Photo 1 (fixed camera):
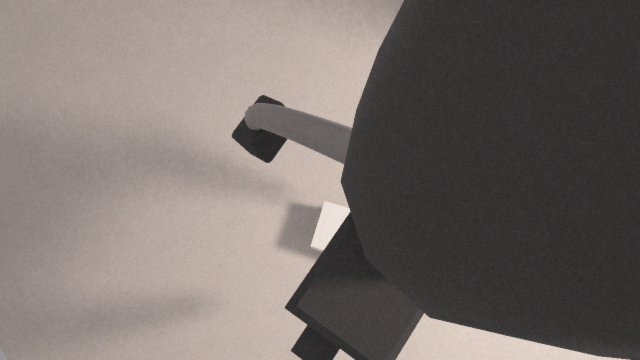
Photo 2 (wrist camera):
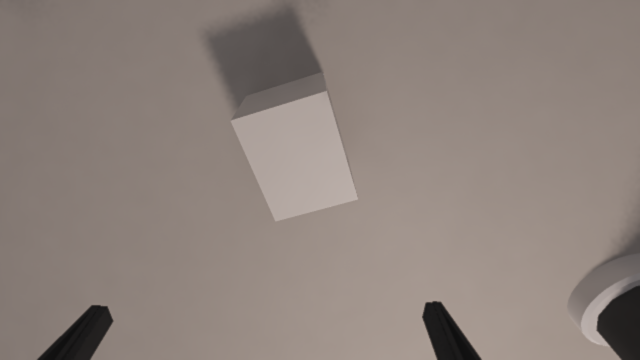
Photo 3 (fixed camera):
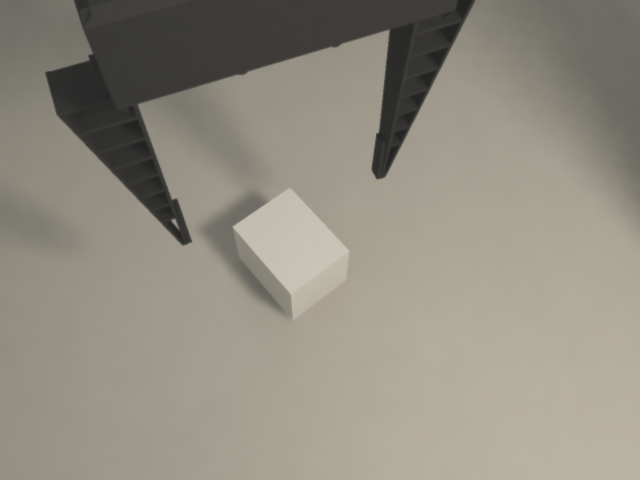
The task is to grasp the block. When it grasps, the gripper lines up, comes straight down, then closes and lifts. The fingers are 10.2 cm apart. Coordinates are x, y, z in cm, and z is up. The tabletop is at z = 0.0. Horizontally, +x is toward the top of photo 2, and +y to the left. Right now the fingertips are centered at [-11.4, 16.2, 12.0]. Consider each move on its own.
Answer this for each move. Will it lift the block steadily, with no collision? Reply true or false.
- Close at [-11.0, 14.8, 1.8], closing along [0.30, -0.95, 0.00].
true
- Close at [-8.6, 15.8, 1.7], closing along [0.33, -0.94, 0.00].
true
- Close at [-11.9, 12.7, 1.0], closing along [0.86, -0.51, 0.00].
false
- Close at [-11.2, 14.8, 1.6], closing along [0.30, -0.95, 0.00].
true
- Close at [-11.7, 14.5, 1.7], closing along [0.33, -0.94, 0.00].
true
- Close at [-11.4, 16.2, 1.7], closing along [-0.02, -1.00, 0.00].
true
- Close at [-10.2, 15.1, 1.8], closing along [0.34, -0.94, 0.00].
true
